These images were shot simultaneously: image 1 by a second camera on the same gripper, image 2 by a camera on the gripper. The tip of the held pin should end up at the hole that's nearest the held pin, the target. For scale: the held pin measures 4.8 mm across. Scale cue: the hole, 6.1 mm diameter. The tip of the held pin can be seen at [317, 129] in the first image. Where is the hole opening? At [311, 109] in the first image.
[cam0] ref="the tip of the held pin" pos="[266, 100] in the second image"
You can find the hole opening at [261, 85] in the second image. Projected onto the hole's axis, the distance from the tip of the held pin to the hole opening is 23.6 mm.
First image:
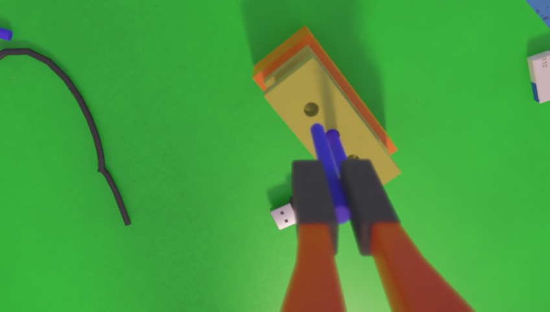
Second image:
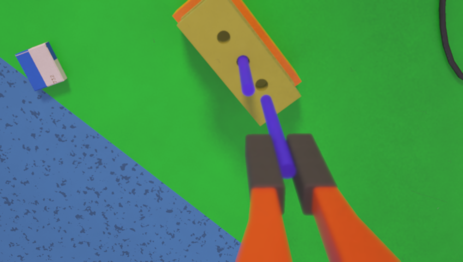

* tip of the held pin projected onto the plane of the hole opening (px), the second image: [261, 84]
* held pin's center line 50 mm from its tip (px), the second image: [281, 149]
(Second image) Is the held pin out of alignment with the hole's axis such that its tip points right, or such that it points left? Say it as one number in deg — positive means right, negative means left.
0
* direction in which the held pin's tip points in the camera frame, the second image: [-0.02, -0.38, 0.92]
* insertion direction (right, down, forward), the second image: [-0.02, -0.37, 0.93]
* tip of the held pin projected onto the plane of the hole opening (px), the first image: [311, 110]
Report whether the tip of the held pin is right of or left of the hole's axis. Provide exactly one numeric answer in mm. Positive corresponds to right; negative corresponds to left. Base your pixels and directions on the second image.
0
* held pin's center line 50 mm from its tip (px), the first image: [333, 189]
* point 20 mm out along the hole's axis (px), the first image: [315, 125]
